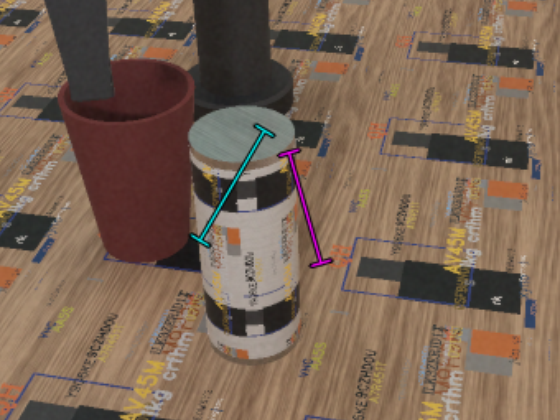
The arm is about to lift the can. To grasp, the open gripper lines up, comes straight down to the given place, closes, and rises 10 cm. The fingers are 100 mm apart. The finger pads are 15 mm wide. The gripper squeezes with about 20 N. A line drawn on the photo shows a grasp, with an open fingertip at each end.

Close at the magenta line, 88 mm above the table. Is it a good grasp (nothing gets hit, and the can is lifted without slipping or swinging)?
No
